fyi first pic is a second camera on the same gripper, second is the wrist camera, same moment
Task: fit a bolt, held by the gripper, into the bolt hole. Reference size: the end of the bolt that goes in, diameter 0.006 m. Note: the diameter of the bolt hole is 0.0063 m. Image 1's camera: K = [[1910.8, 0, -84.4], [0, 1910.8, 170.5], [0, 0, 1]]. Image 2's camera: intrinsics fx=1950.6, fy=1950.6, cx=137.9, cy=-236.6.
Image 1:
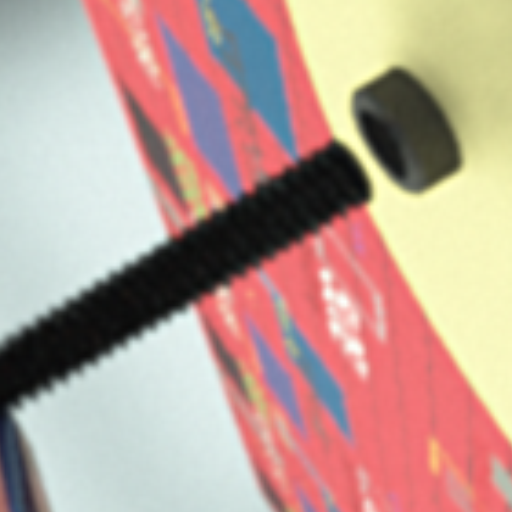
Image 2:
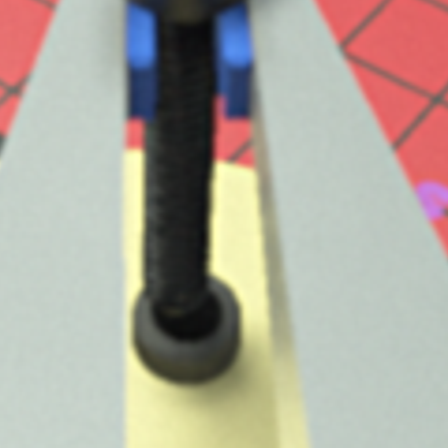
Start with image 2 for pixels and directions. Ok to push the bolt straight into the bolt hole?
No. Shift the bolt 0.11 cm right and 0.09 cm to the near side. Then guide it straight in.
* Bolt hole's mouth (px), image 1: (382,144)
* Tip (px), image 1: (354,168)
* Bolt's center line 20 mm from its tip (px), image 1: (128,303)
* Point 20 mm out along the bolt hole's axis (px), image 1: (155,280)
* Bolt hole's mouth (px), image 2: (187,311)
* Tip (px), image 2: (175,285)
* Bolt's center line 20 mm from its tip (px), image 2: (179,130)
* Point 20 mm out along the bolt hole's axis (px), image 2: (192,160)
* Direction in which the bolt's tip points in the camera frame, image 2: [0.00, 0.76, 0.64]
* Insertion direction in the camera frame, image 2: [0.00, 0.76, 0.64]
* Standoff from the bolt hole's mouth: 0.24 cm
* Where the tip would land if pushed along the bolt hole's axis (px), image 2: (174,302)
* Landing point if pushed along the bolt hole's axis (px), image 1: (381,152)
